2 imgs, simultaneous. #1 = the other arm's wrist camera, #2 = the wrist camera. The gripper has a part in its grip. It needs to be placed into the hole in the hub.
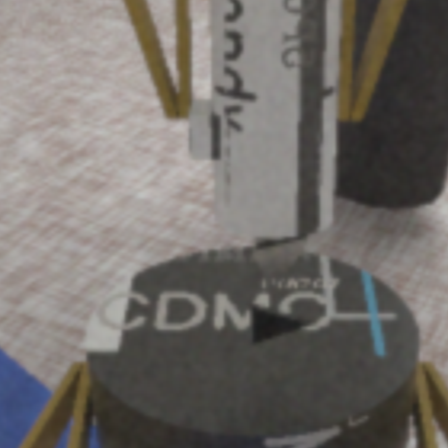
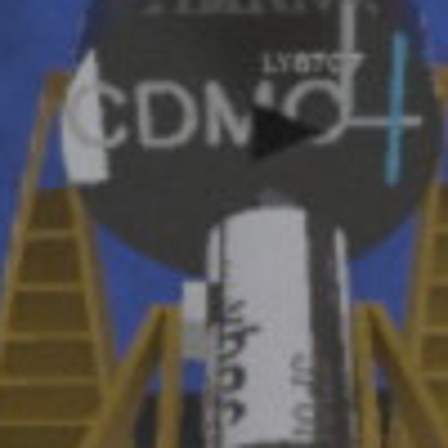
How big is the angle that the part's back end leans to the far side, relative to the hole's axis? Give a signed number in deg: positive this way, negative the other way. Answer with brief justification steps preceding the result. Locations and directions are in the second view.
If it were straight, the part would be seen about 40° from end-on
It's seen about 40° from end-on
Its back end leans 40 - 40 = 0°
=> 0
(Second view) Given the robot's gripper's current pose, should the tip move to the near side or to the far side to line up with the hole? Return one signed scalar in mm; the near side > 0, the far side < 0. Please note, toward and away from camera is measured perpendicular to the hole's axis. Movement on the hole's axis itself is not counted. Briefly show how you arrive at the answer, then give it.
The second view: tip at (276, 199), hole at (276, 134)
The first view: tip at (272, 271), hole at (272, 323)
Let g be the gap along the axis, d the offset away from the second view's camera, and s the offset to the right in the second view
s ≈ -0.2 mm
In the second view it looks 7.8 mm out along the axis: 0.6 g + 0.8 d = 7.8
In the first view it looks 7.1 mm out along the axis: 0.83 g - 0.55 d + 0.02 s = 7.1
Solving: g = 10.0 mm, d = 2.2 mm
=> 2.2
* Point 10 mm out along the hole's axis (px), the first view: (273, 262)
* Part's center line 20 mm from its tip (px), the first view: (274, 136)
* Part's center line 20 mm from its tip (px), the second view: (278, 315)
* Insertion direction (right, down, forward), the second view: [-0.03, -0.70, 0.72]
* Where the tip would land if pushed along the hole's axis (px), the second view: (274, 148)
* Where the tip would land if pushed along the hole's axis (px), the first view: (272, 331)
